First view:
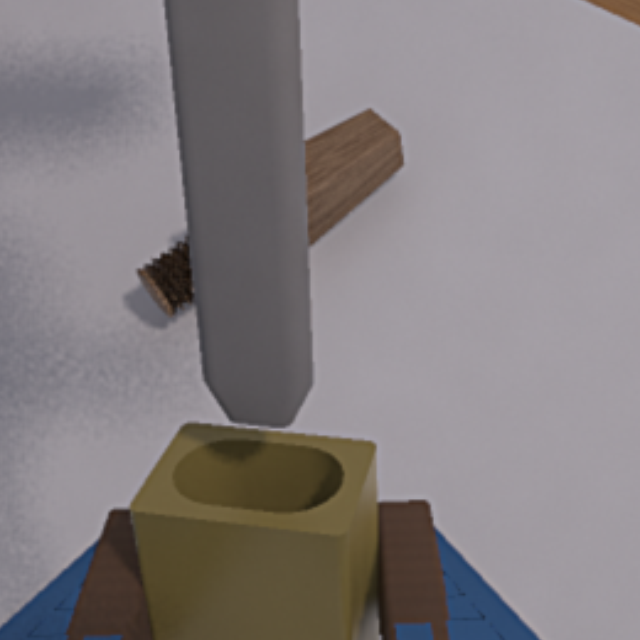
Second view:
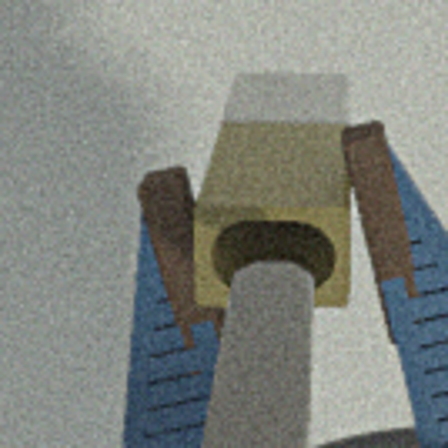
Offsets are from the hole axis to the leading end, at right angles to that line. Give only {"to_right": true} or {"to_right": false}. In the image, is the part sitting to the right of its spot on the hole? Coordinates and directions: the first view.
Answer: {"to_right": true}

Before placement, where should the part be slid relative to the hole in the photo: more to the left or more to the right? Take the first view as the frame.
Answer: It should be slid more to the left.

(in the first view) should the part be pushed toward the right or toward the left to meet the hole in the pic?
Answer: toward the left
